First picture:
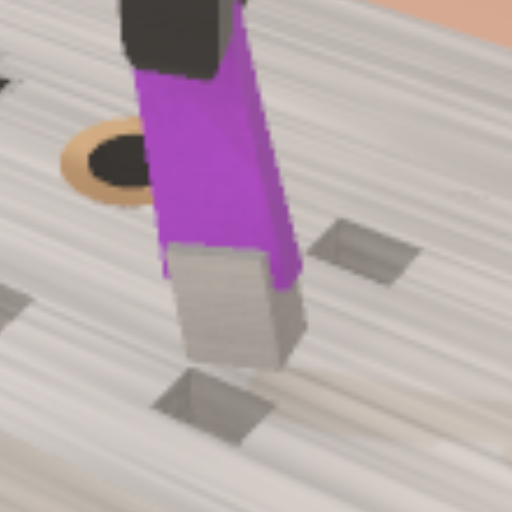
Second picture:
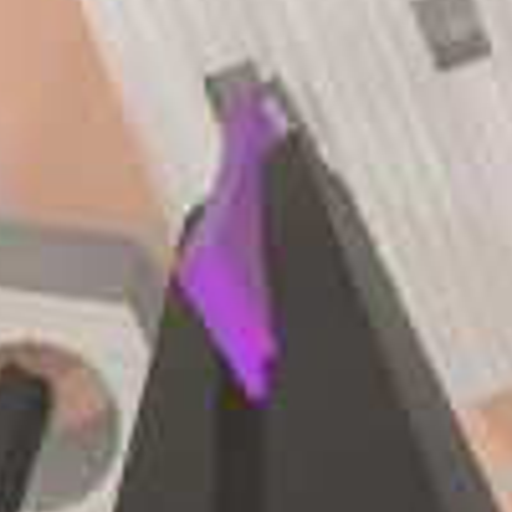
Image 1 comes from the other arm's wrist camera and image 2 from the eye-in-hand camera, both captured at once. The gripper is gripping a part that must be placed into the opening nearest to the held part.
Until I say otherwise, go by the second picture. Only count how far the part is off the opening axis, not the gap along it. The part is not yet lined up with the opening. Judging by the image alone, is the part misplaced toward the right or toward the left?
Toward the right

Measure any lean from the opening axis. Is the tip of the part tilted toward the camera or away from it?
away

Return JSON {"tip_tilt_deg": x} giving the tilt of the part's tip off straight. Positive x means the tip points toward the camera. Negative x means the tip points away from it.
{"tip_tilt_deg": -10}

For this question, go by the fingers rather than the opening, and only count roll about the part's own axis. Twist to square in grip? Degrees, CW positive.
-8°

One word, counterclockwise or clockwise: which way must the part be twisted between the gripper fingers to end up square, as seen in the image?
counterclockwise

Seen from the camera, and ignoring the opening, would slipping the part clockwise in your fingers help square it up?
No

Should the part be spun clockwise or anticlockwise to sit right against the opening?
clockwise

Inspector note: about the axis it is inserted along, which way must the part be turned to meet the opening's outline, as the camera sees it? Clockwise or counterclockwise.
clockwise

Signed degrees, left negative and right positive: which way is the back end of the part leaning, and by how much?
-3°

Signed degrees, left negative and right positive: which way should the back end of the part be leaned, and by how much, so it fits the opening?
+3°
